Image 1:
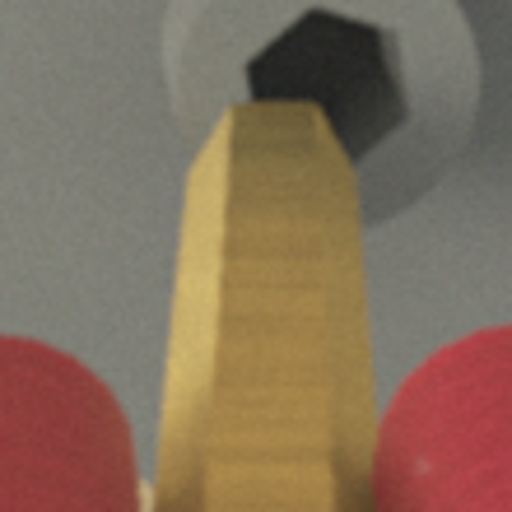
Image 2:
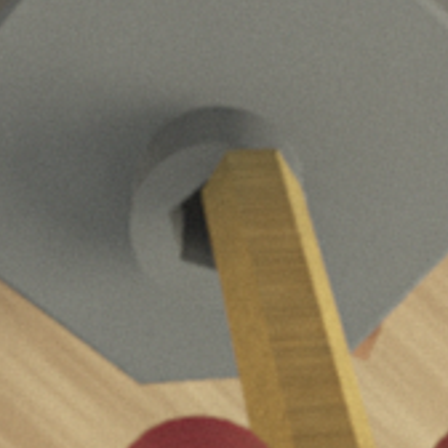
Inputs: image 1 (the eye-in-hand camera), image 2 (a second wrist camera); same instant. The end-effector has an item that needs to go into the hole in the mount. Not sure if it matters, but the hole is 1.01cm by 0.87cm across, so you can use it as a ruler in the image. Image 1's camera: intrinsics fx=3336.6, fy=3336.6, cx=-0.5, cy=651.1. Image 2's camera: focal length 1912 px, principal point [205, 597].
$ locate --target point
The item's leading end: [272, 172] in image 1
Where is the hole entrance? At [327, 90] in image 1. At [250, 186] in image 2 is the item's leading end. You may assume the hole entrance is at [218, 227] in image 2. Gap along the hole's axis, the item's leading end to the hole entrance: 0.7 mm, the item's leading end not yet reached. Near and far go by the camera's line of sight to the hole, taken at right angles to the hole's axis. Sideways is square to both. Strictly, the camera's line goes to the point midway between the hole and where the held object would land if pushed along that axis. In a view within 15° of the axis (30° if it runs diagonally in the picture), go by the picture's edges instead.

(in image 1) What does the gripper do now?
Tilt the item's back end 4.0° right and 6.6° to the far side, pivoting on its tip. Turn it 18.8° clockwise, as seen from its back end. Shift the item 4.5 mm right and 3.1 mm to the near side. Then push it straight in.
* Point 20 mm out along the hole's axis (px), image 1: [373, 204]
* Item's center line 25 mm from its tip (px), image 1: [270, 288]
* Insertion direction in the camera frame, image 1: [-0.03, -0.44, 0.90]
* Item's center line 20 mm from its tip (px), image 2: [275, 290]
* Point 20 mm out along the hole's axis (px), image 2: [216, 317]
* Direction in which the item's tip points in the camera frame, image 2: [-0.09, -0.62, 0.78]
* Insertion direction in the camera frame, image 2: [0.01, -0.56, 0.83]
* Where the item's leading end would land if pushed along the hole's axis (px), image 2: [250, 183]
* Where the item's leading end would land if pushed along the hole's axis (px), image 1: [271, 168]
